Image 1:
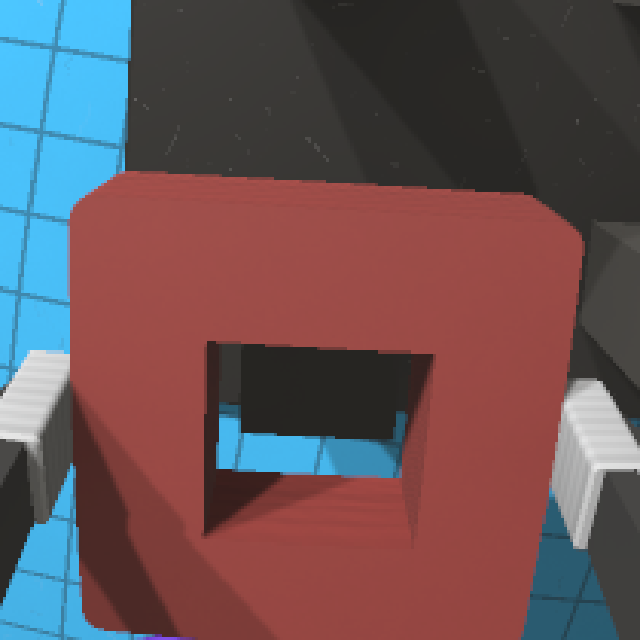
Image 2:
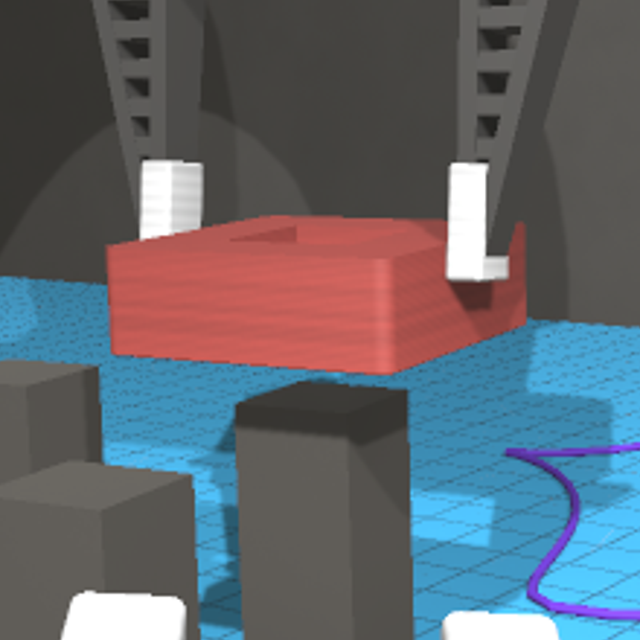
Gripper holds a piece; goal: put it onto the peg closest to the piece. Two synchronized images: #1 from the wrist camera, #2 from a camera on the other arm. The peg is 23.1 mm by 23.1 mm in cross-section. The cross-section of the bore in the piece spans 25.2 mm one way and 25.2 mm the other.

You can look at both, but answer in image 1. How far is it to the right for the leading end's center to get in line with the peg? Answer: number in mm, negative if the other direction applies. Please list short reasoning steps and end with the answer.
Leading end at (314, 390), peg at (321, 364)
Gap along the axis ≈ 10.6 mm
Pushed straight on, it lands at (314, 363)
Its miss has a component of 6.8 px to the left
Scale that way ≈ 6.96 px/mm
Offset = 6.8 / 6.96 = 1.0 mm
Answer: +1.0

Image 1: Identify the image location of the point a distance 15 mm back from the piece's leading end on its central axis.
(314, 437)

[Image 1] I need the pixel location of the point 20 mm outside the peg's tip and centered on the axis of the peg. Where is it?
(322, 420)

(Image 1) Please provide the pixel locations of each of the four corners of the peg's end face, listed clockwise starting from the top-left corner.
(244, 283), (407, 292), (394, 440), (238, 432)

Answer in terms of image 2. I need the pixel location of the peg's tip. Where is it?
(322, 396)

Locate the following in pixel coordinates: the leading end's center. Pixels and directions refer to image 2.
(324, 338)

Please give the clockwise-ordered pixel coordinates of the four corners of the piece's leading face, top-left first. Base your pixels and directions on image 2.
(104, 355), (272, 308), (531, 323), (389, 376)

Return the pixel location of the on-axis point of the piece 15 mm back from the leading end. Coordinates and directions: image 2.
(322, 256)

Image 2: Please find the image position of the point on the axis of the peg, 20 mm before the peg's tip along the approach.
(318, 286)

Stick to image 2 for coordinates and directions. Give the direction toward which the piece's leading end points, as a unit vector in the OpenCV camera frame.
[0.03, 0.99, 0.14]

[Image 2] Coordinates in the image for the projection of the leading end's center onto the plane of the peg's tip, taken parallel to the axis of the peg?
(326, 396)
